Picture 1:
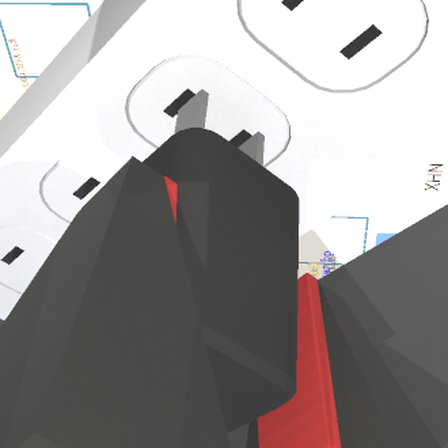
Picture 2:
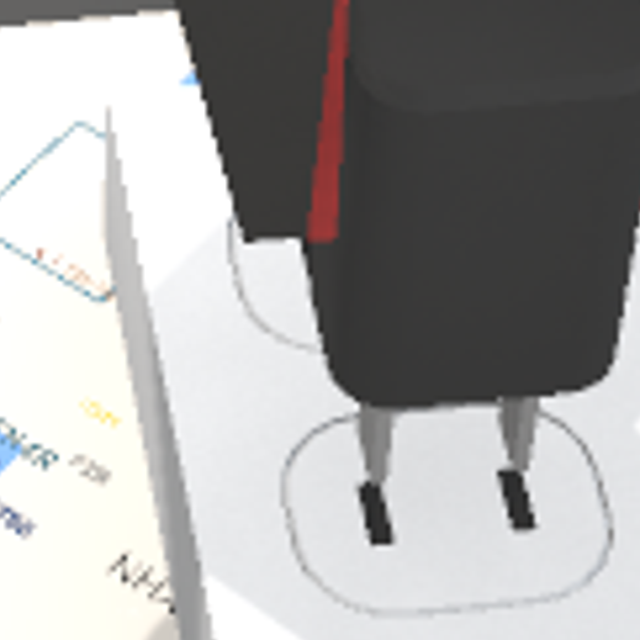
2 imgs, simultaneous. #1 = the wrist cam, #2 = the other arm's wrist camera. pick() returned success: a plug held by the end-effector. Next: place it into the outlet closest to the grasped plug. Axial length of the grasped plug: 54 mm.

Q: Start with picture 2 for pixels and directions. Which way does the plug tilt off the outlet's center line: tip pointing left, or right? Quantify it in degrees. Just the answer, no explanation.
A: Right, 1°

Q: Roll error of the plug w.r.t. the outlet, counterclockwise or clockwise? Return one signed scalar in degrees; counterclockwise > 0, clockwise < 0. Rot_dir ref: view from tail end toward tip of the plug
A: -1

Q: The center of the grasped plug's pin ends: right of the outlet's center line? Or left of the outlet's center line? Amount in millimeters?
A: Left, 1 mm

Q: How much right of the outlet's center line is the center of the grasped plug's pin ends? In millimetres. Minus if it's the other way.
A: -1

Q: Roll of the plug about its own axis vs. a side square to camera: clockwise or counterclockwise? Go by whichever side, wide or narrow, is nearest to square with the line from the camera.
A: Counterclockwise

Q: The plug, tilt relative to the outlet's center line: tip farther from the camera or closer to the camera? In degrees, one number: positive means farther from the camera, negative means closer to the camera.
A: -3

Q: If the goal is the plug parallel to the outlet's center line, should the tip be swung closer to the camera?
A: No

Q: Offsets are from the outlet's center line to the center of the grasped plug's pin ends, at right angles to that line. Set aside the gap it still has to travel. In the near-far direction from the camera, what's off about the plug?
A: It's too far from the camera.

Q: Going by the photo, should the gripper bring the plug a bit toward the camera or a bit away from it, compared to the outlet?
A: A bit toward the camera, 4 mm.
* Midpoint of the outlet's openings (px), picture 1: [208, 123]
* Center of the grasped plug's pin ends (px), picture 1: [221, 122]
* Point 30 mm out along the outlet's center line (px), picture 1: [186, 253]
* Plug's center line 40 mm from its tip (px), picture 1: [201, 304]
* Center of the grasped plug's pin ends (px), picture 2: [442, 453]
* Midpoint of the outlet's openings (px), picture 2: [446, 506]
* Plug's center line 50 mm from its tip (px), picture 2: [496, 41]
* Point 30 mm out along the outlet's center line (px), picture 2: [481, 288]
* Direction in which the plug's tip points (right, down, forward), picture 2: [0.04, 0.65, 0.76]
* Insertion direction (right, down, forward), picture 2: [0.04, 0.61, 0.79]
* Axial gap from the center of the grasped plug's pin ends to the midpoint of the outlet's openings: 3 mm
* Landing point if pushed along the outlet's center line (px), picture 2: [439, 471]
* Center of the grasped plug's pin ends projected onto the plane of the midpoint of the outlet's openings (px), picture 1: [223, 111]

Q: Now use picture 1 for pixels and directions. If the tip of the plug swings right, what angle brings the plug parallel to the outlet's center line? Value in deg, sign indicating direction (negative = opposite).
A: 2
